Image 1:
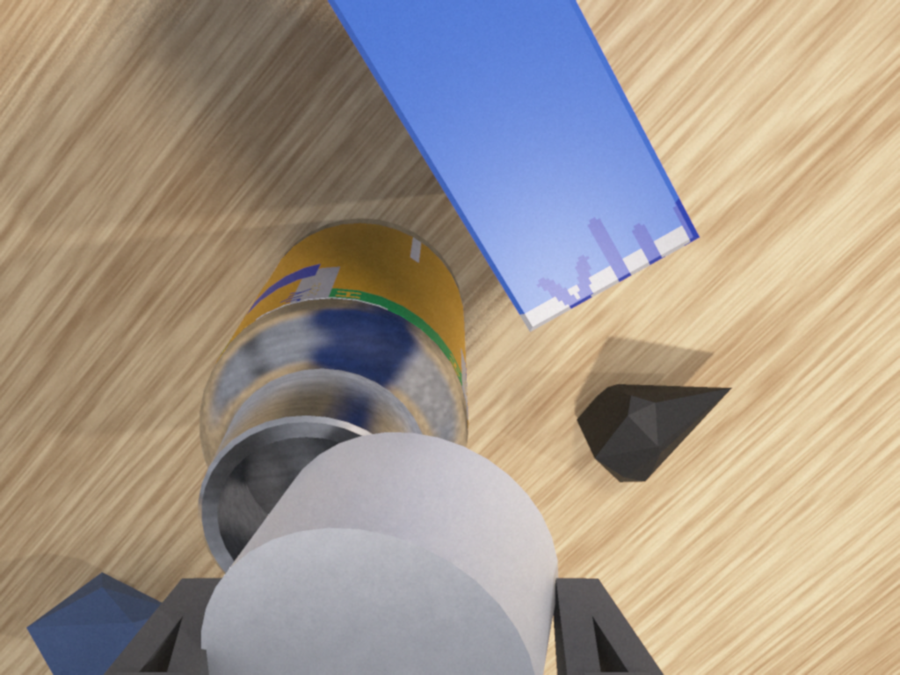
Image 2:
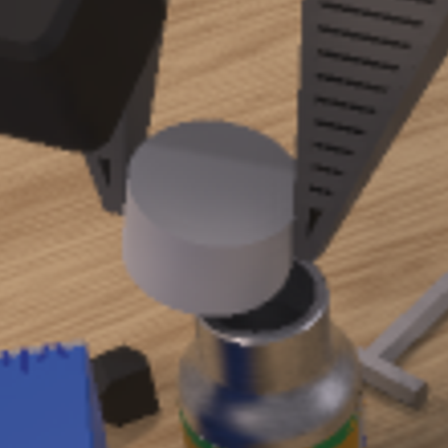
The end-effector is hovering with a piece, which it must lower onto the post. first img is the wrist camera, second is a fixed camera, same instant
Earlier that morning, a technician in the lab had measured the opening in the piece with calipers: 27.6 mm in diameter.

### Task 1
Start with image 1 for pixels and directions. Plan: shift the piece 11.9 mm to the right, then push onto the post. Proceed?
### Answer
No. That move goes the wrong way. Tilt the piece's back end 12° to the right and 2° toward the viewer, pivoting on its leading end. Move the piece 11.9 mm to the left. Then slide it straight on.
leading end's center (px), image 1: (413, 562)
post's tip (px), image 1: (311, 521)
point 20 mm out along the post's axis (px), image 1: (280, 636)
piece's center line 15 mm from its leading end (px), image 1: (375, 651)
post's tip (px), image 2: (260, 292)
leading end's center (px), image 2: (207, 252)
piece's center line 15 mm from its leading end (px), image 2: (214, 196)
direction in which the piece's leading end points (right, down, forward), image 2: [-0.15, 0.66, 0.74]
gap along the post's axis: 4.2 mm
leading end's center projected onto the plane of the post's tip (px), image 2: (209, 269)
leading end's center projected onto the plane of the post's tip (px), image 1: (414, 540)
